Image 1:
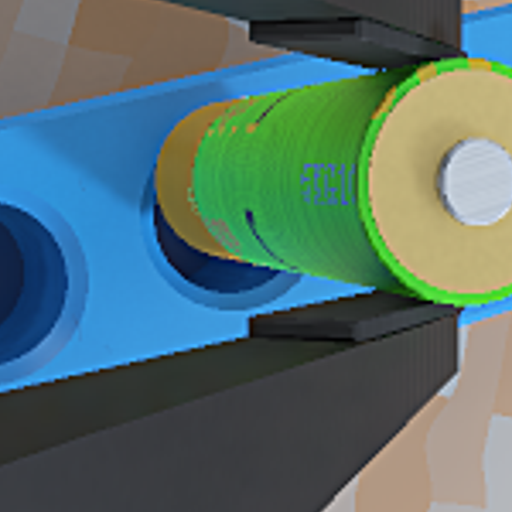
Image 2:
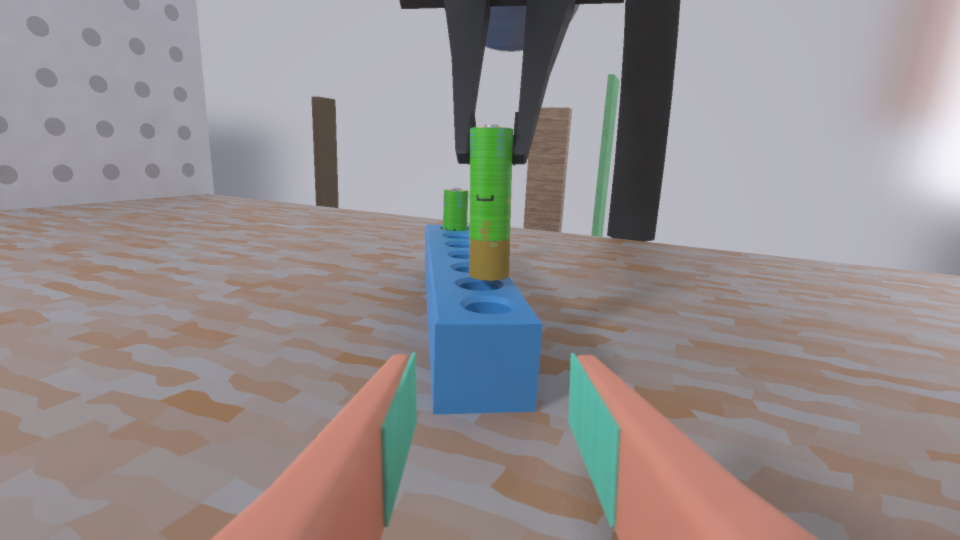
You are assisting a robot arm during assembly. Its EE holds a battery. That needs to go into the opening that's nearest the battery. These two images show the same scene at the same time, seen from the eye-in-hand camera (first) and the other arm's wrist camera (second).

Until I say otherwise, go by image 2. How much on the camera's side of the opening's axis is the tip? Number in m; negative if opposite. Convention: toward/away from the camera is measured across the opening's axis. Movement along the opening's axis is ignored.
-0.001
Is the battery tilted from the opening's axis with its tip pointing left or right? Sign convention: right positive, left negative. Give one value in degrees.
2
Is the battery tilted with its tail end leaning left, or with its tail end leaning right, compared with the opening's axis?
Left
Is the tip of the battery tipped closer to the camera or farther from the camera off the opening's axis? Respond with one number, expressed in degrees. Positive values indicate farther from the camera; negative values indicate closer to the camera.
-1
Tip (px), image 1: (232,179)
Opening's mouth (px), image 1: (234,216)
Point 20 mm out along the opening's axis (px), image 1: (288,214)
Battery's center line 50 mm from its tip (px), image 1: (394,180)
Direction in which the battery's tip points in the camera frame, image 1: [-0.39, -0.02, 0.92]
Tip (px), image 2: (489,276)
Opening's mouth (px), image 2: (479,283)
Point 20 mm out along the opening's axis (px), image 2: (481,240)
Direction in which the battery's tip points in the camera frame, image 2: [-0.01, 0.97, 0.23]
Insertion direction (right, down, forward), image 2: [-0.04, 0.97, 0.25]
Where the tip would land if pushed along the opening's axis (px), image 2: (488,283)
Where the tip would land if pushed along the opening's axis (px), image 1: (223,180)
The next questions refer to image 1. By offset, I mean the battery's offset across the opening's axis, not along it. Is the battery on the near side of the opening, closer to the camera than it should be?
Yes
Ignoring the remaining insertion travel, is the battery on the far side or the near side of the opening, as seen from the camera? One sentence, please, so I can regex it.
It is on the near side.
